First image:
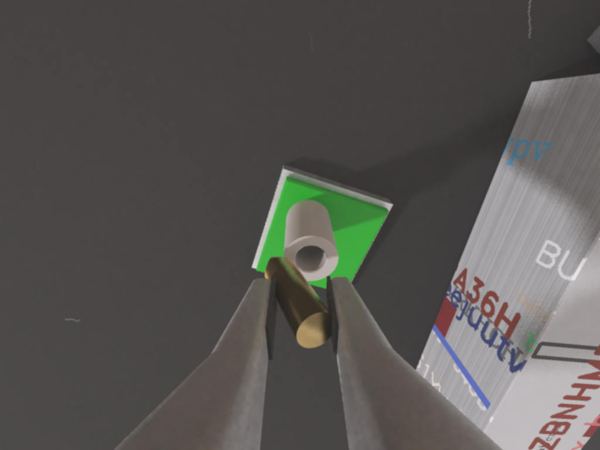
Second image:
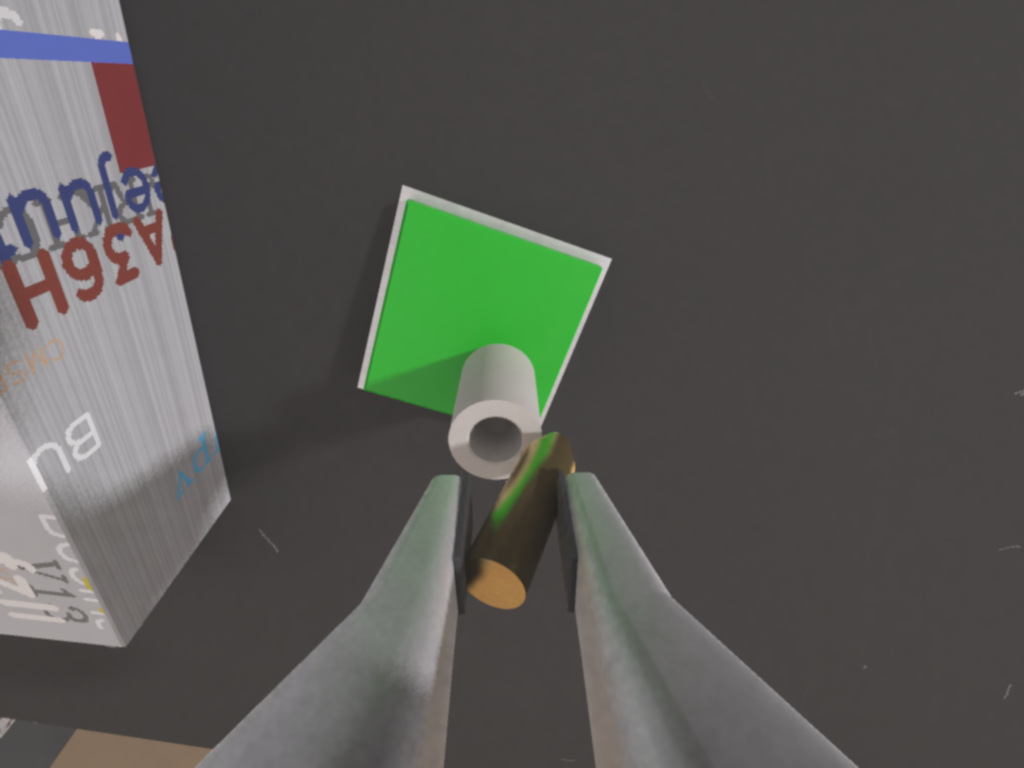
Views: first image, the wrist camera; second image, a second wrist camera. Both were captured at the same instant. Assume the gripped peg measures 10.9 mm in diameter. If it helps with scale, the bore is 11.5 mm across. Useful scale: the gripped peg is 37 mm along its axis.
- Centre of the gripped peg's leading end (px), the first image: (274, 262)
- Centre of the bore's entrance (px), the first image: (310, 259)
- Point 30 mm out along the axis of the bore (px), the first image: (315, 323)
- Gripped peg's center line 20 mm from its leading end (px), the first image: (293, 293)
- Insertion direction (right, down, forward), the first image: [-0.01, -0.47, 0.88]
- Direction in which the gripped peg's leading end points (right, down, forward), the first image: [-0.37, -0.35, 0.86]
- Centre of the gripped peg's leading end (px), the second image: (557, 442)
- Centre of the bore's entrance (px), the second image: (495, 441)
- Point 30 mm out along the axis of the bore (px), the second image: (491, 544)
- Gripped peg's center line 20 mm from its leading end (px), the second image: (527, 507)
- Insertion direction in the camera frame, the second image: [-0.01, -0.44, 0.90]
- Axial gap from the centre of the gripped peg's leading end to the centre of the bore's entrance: 1.1 mm
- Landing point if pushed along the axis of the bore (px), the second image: (557, 439)
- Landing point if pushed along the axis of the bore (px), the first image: (274, 260)
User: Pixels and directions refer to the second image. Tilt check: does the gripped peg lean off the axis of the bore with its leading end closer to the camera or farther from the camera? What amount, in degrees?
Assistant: 4° closer
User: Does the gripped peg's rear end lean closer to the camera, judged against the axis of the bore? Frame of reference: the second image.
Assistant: No
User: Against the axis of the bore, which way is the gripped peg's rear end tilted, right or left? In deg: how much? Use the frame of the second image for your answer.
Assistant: 21° left
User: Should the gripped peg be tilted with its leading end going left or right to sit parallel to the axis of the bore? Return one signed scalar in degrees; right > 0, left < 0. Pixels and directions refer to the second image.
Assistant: -21
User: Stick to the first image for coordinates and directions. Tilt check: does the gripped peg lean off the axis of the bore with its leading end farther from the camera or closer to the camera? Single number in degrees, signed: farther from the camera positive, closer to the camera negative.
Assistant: 6
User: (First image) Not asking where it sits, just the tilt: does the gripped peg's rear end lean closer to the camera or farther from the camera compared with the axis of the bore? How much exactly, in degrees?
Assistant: 6° closer
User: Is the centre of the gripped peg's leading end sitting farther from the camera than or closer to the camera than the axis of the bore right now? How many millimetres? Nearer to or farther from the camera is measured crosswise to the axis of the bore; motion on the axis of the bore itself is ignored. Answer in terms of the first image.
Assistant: 0.8 mm farther
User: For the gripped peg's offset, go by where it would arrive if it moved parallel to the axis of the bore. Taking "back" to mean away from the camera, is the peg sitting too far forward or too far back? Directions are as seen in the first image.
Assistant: too far back
